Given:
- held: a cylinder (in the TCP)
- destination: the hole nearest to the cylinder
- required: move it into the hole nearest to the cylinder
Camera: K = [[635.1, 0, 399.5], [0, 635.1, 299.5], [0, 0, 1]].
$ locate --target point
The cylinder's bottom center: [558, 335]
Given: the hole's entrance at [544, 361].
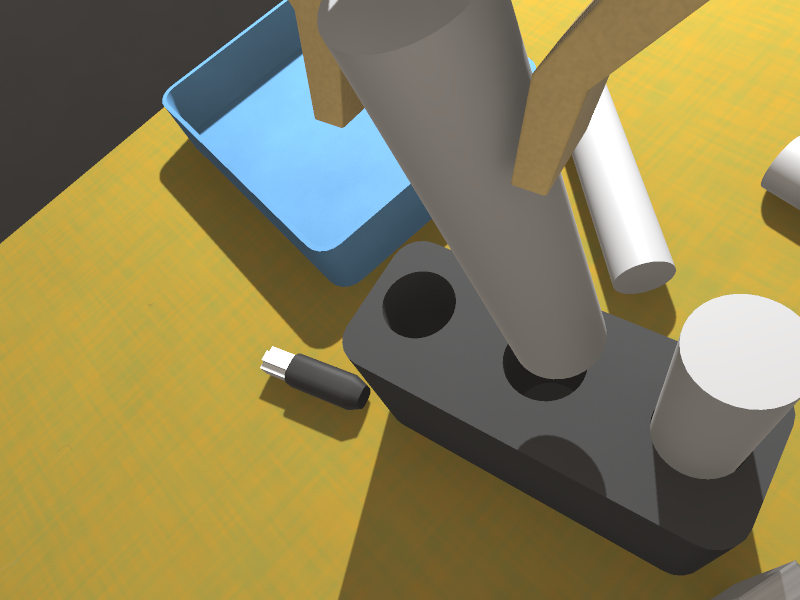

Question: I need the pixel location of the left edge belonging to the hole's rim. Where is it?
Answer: [502, 363]

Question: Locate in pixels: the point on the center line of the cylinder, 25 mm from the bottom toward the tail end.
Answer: [539, 292]

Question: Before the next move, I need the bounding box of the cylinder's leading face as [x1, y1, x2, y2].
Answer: [512, 294, 606, 379]

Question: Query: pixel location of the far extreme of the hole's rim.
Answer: [541, 324]

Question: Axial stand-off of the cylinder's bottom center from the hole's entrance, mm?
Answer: 26.3 mm

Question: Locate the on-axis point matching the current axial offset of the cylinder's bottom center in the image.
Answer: [540, 325]

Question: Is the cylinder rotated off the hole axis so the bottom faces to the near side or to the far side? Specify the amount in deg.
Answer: 1° to the near side

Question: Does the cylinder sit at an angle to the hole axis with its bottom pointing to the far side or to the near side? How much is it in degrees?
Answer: 1° to the near side

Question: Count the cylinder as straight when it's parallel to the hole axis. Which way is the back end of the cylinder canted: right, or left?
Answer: It's canted left.

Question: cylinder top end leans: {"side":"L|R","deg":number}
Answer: {"side":"L","deg":9}

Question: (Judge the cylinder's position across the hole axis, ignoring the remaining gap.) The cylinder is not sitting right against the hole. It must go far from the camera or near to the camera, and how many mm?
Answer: Far from the camera, by 3.5 mm.
